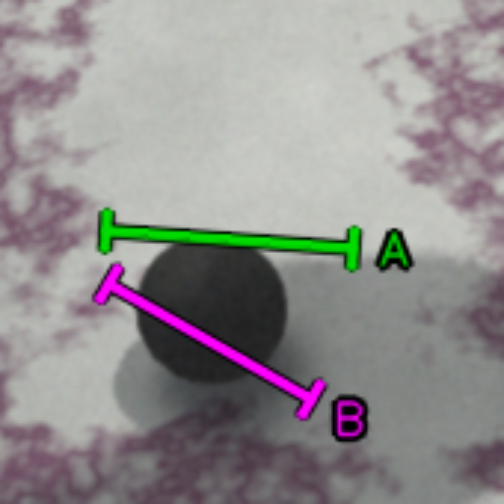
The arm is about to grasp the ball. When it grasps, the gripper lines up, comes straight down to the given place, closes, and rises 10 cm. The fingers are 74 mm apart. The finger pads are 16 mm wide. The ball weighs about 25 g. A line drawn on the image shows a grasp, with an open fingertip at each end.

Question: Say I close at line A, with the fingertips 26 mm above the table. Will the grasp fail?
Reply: Yes
